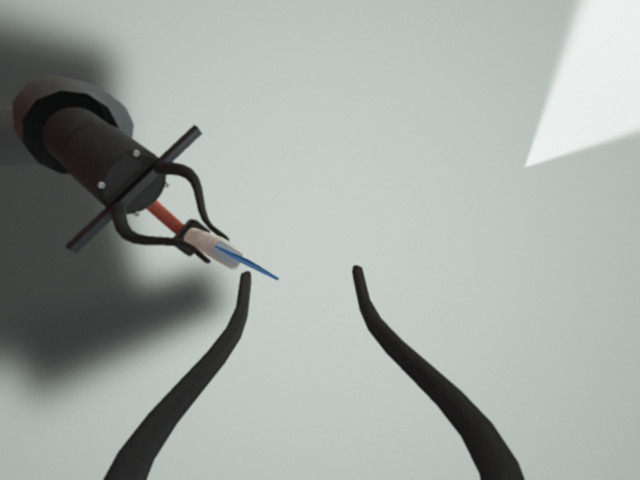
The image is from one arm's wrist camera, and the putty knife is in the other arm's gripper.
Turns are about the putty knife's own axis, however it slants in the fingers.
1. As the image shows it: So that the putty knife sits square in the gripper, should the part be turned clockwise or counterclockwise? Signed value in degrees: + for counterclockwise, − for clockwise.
-10

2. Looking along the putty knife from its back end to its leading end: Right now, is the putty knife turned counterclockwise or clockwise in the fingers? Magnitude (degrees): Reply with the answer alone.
Clockwise, 10°
